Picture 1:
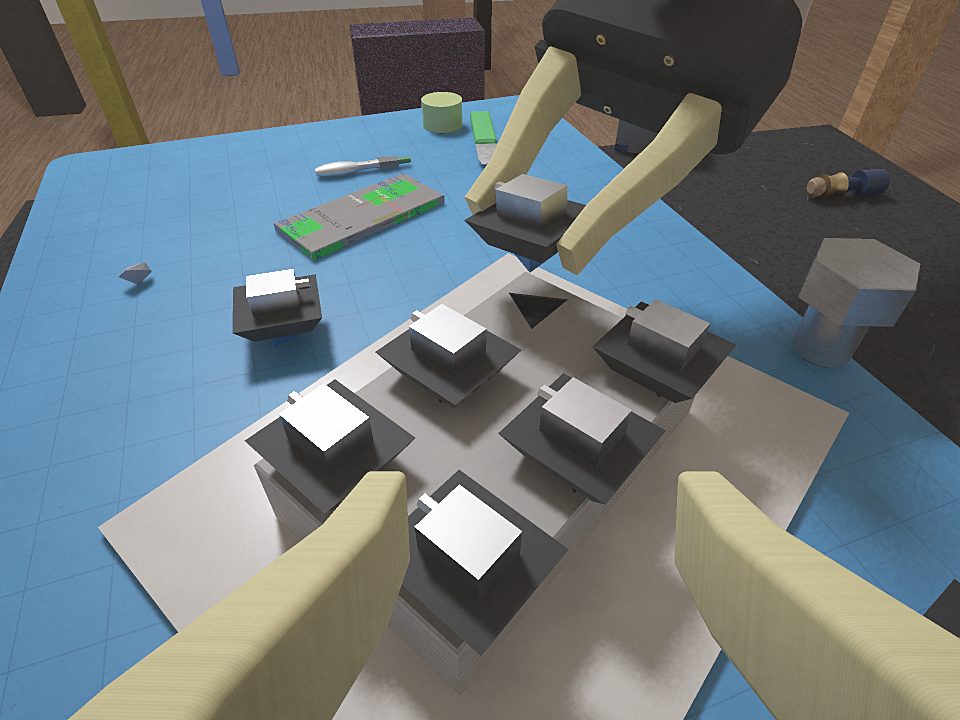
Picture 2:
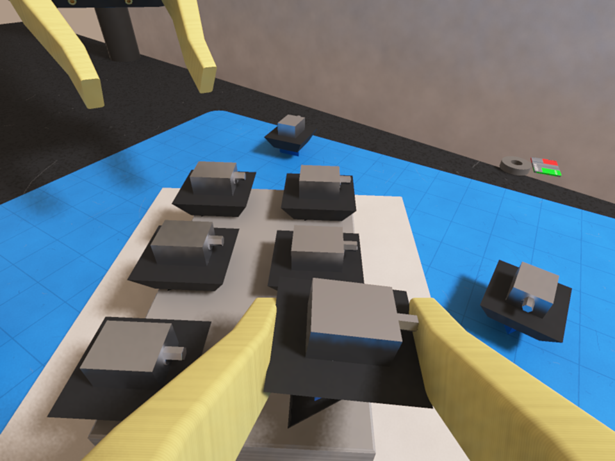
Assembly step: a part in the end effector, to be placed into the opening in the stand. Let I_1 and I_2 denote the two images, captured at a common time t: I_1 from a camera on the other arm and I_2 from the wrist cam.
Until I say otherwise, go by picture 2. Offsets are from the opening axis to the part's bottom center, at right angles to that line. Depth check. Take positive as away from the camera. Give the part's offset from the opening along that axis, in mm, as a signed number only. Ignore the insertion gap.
-3.8
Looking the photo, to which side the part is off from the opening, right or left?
Right
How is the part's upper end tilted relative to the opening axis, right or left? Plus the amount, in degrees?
right, 6°
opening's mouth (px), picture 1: (536, 306)
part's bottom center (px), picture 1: (533, 259)
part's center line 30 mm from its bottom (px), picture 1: (531, 198)
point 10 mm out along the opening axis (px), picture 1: (537, 289)
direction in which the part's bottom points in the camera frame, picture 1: [0.08, 0.77, 0.63]
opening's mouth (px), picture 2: (312, 389)
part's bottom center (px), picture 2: (333, 371)
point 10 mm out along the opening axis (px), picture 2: (313, 376)
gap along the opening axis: 22.1 mm
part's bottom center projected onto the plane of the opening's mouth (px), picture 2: (329, 401)
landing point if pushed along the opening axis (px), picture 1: (530, 296)
